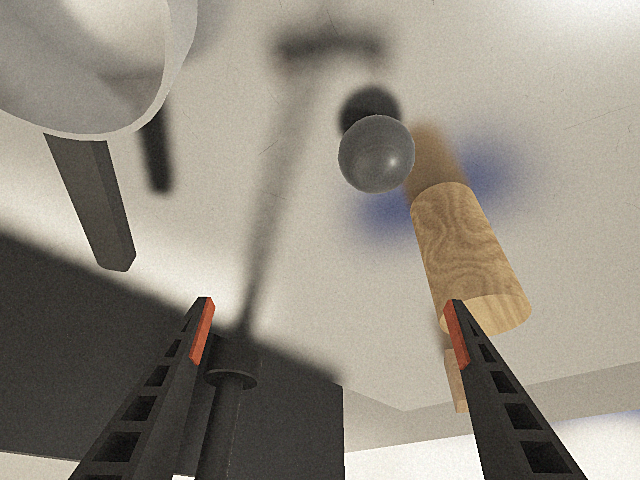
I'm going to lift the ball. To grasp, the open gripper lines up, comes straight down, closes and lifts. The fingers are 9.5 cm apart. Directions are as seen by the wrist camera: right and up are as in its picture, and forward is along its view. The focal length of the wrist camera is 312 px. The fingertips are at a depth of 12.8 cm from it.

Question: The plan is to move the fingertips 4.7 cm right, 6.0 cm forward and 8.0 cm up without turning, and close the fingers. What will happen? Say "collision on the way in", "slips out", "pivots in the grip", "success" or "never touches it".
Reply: success
